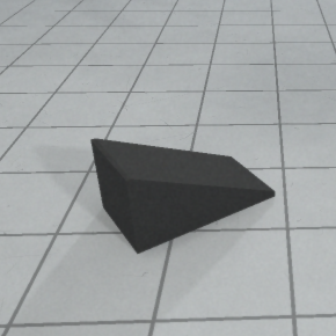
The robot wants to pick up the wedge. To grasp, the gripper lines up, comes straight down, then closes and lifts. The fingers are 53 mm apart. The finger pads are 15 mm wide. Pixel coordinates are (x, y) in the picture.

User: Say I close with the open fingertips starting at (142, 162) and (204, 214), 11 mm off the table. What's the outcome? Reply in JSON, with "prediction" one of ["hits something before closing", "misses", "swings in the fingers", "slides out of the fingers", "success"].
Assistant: {"prediction": "success"}
